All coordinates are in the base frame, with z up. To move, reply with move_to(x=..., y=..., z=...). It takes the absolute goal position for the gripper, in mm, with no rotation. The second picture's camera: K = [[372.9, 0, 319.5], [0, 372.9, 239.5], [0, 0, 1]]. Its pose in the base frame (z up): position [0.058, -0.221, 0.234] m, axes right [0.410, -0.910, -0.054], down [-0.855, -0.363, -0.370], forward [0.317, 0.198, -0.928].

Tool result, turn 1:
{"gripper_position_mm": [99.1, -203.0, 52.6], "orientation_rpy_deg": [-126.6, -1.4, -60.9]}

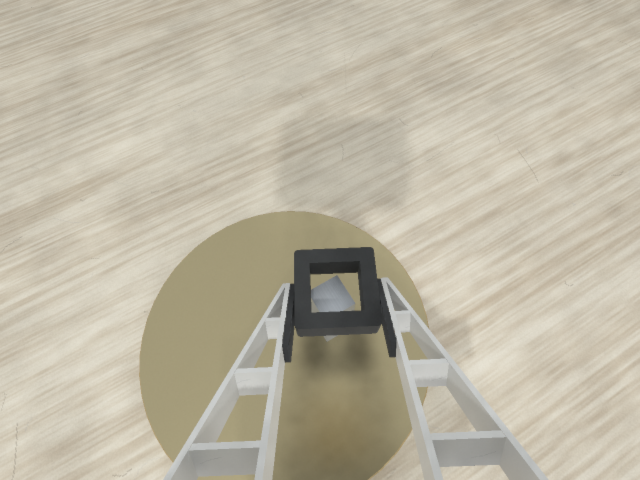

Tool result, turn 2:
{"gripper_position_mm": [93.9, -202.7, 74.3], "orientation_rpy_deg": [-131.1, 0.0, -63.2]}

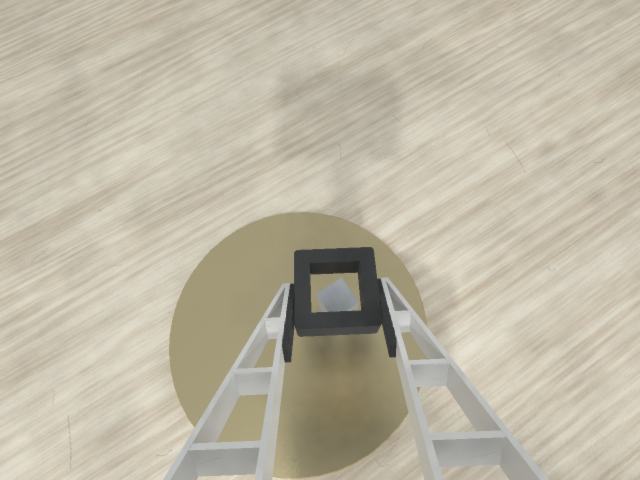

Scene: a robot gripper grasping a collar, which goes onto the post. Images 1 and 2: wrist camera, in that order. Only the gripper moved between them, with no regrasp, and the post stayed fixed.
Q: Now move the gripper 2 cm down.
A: move_to(x=93.9, y=-202.7, z=54.3)
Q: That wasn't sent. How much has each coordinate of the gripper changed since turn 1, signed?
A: [-5.2, 0.3, 21.7]
